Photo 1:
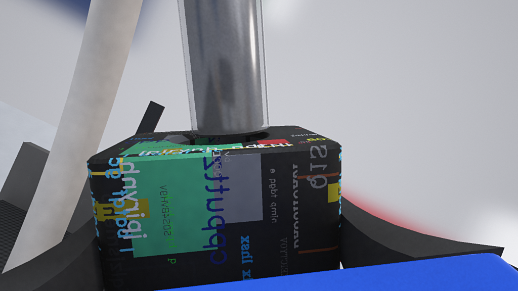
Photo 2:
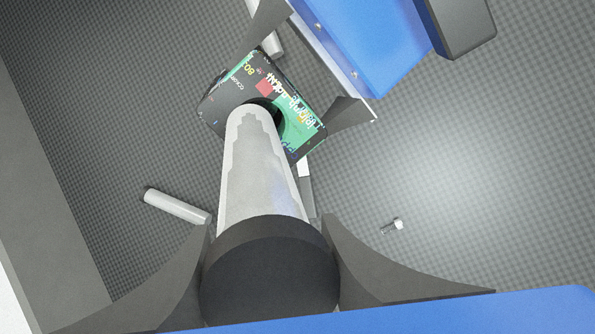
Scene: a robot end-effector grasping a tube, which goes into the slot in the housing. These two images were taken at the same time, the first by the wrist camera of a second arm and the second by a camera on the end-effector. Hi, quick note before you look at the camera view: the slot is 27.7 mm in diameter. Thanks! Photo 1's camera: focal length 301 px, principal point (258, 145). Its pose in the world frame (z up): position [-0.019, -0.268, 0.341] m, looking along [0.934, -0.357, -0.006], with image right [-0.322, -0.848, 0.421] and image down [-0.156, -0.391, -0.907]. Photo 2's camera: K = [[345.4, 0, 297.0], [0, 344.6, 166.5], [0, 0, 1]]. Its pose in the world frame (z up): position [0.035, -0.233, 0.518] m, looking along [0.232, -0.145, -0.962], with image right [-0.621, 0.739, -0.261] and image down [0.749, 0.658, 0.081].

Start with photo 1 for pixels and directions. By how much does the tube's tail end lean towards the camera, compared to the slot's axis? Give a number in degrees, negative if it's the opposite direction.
1

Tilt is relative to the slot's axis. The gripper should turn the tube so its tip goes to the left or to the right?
So the tip goes to the left.

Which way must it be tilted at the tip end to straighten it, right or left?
left

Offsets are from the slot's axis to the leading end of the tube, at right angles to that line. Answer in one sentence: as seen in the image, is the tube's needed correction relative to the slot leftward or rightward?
Its needed correction is leftward.

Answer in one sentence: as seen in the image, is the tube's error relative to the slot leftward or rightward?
Its error is rightward.

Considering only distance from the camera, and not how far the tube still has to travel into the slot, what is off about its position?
It is too far from the camera
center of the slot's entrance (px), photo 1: (220, 136)
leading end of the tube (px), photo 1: (231, 131)
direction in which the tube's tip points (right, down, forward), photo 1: [0.07, 0.98, 0.20]
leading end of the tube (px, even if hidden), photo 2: (250, 126)
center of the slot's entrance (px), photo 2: (260, 125)
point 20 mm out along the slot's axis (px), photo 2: (261, 136)
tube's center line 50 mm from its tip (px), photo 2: (254, 161)
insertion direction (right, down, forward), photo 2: [-0.12, -0.39, 0.91]
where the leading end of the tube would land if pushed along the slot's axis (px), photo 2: (250, 126)
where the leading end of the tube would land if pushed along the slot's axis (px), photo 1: (231, 133)
